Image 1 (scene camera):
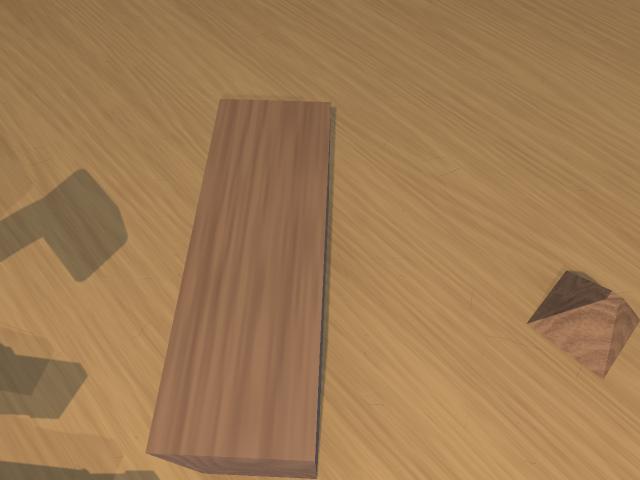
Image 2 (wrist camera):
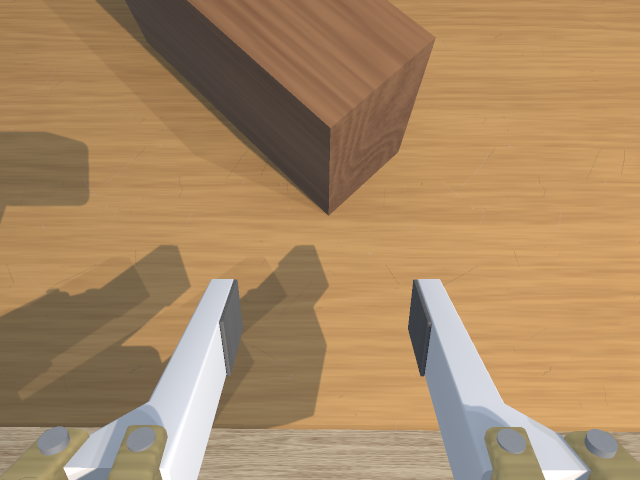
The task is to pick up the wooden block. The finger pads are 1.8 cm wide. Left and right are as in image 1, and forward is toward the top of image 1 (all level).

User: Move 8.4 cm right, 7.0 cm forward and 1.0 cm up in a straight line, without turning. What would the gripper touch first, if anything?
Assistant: The wooden block
